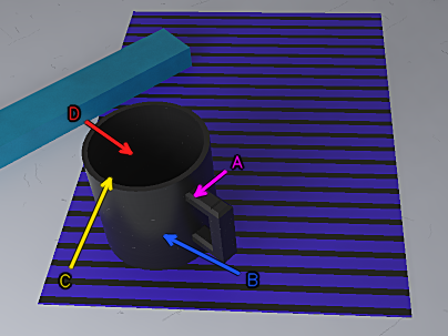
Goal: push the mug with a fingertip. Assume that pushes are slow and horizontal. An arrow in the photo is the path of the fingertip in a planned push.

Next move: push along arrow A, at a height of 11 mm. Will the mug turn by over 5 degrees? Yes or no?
No

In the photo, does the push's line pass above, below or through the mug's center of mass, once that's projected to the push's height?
Through it

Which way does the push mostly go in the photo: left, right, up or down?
left
